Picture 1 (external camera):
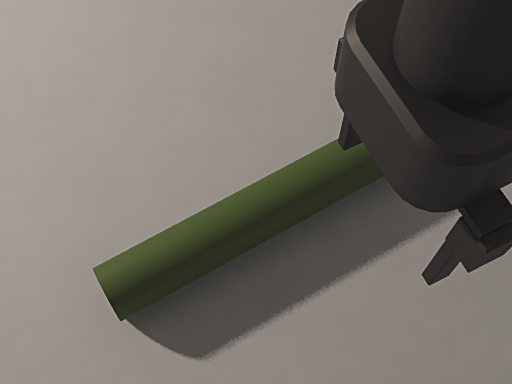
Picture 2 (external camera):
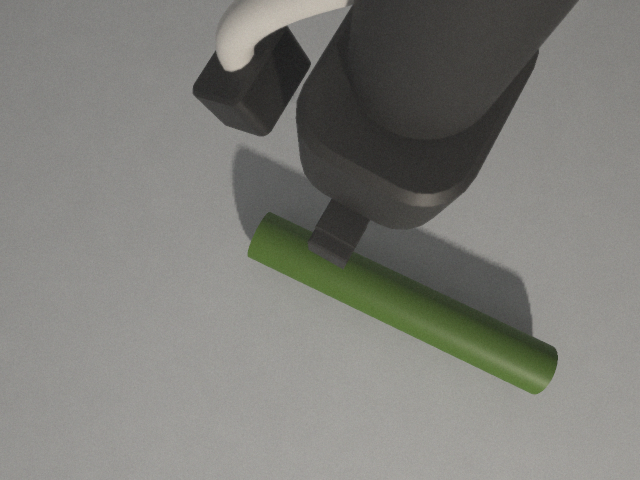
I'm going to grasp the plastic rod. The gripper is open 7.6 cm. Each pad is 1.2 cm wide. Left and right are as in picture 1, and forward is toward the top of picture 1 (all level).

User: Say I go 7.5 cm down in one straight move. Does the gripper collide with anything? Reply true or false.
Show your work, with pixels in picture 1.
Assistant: Path of the gripper's tip: [390, 206] to [368, 256]
Height above the table: 6.3 cm to -1.2 cm
After 3.1 cm, a finger hits the plastic rod at [334, 168].
Answer: true
